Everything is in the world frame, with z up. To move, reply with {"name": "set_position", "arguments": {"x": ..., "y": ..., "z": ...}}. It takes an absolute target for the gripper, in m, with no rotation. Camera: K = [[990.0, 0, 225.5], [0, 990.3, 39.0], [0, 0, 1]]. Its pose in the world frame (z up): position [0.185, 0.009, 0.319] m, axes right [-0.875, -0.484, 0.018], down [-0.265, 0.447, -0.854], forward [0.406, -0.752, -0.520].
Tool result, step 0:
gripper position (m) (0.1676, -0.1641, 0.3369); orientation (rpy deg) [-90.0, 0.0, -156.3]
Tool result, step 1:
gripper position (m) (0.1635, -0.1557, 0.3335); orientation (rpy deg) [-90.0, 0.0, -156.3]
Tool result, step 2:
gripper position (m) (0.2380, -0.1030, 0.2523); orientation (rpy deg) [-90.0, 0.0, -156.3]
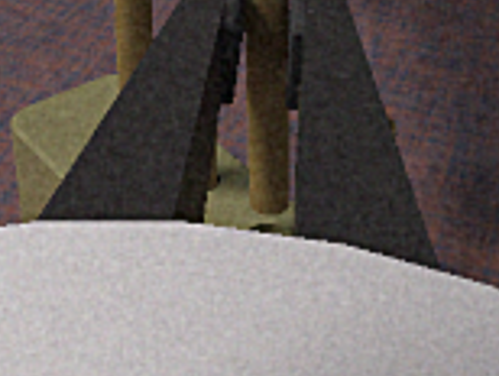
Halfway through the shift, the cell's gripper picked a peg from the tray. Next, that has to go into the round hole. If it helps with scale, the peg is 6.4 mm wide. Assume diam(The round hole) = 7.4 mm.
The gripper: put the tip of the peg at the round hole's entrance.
{"name": "set_position", "arguments": {"x": 0.2374, "y": -0.1019, "z": 0.2459}}
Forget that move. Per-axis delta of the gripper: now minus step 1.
(0.0745, 0.0527, -0.0812)
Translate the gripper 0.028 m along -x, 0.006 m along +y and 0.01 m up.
{"name": "set_position", "arguments": {"x": 0.2100, "y": -0.0970, "z": 0.2623}}
